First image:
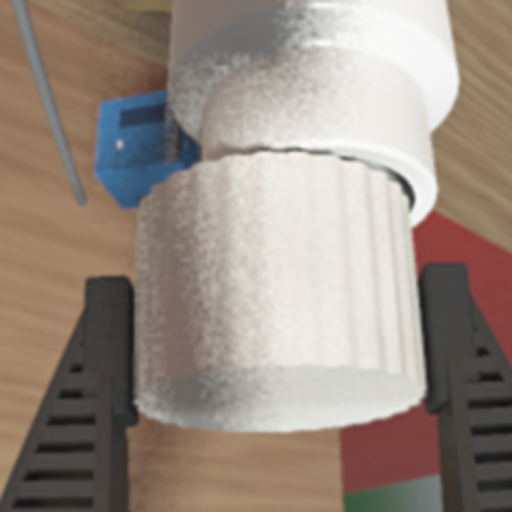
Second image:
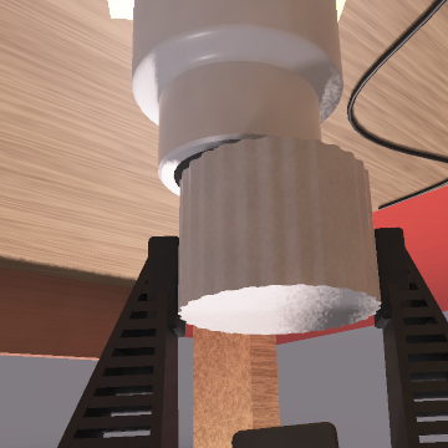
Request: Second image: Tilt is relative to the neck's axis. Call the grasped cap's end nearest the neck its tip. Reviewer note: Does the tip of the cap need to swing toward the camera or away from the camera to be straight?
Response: The tip needs to swing 2° toward the camera.
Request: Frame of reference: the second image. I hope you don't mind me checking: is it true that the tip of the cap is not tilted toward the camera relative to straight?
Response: Yes
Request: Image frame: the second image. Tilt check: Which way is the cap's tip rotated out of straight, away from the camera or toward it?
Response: The tip is rotated 2° away from the camera.
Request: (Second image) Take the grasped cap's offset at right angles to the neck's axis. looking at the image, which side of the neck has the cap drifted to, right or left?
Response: right
